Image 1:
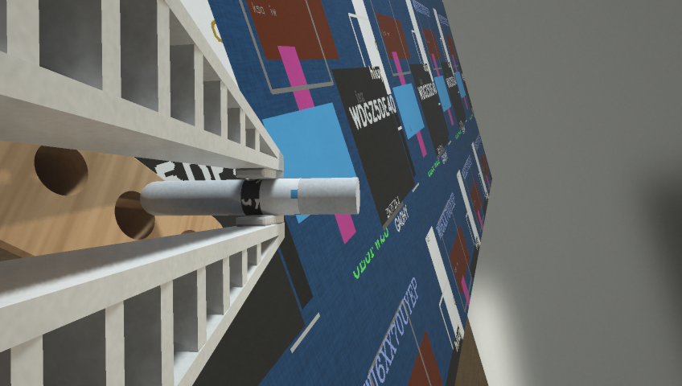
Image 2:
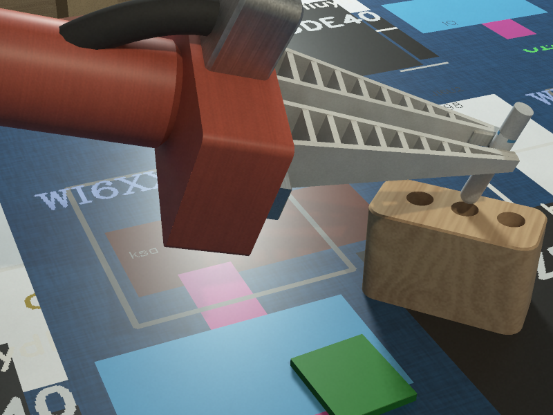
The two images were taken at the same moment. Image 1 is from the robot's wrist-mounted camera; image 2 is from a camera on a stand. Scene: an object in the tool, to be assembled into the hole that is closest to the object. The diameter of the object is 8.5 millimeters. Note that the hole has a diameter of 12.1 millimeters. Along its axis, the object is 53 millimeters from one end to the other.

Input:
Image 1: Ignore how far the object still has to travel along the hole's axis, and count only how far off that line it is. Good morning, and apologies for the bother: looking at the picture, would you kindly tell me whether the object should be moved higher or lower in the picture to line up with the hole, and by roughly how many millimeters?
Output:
Lower, by 3.3 mm

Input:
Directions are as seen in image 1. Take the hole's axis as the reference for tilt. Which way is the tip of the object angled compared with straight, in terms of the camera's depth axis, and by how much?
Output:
Toward the camera, 13.1°

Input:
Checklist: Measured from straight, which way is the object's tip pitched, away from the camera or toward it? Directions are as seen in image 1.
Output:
The tip is pitched 13.1° toward the camera.

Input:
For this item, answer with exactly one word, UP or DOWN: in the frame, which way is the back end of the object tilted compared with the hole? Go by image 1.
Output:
DOWN

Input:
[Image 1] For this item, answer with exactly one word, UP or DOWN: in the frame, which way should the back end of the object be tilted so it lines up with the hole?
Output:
UP

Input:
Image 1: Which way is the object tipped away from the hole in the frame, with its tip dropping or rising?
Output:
rising

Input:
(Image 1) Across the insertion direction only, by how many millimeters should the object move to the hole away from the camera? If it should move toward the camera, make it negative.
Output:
-2.3 mm

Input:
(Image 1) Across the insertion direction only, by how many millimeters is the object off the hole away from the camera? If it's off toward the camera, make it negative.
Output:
+2.3 mm

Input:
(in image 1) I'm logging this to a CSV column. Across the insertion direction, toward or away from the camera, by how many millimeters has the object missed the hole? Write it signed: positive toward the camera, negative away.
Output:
-2.3
